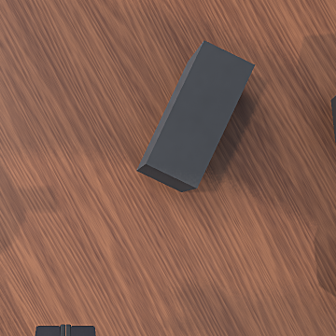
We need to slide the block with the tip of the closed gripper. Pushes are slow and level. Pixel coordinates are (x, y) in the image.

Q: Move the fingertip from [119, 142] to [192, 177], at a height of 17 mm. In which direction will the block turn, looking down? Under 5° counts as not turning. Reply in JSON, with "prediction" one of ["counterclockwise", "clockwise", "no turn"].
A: {"prediction": "counterclockwise"}
